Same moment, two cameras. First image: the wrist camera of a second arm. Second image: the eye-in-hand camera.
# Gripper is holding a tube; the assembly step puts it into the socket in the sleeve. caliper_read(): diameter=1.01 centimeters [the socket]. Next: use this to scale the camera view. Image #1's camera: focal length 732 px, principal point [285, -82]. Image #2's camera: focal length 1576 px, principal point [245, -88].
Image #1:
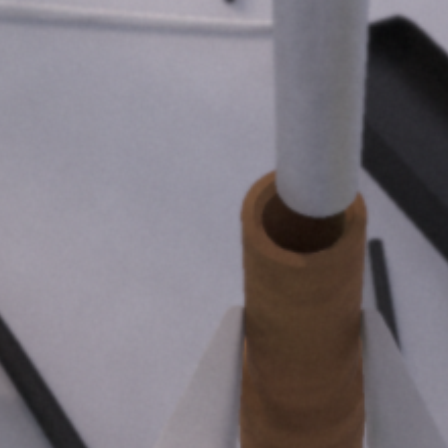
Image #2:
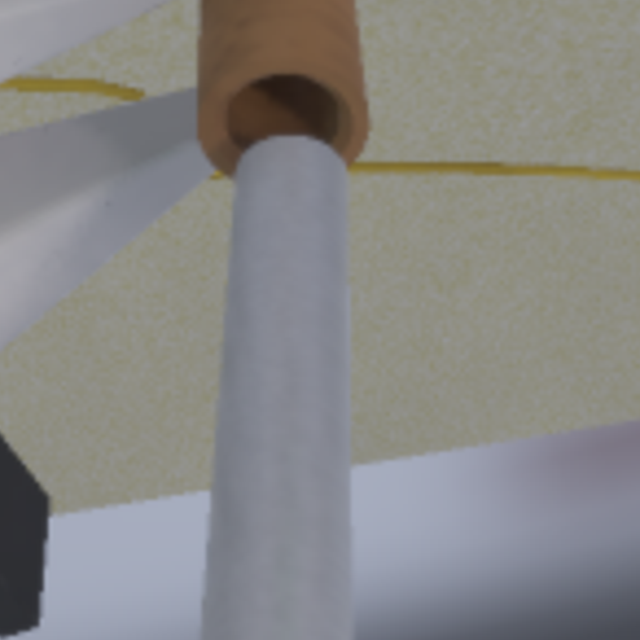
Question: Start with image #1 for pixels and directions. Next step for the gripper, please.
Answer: Tilt the tube's tail end 4° away from the camera, pivoting on its tip. Move the tube 1.5 mm left. Then guide it straight in.
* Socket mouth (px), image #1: [303, 211]
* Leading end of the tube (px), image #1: [317, 181]
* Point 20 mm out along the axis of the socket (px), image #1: [305, 76]
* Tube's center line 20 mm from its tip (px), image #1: [319, 47]
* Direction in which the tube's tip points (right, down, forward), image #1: [0.01, 0.87, 0.50]
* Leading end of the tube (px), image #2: [291, 177]
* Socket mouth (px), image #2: [283, 127]
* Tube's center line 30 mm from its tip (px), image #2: [281, 481]
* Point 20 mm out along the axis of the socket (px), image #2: [292, 298]
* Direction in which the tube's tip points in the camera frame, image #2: [0.05, -0.55, 0.83]
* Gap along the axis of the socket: 4.9 mm
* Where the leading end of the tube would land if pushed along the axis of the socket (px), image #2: [289, 139]
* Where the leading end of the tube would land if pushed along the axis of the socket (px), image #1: [316, 212]

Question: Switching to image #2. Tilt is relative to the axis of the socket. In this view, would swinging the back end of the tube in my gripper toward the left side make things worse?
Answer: Yes
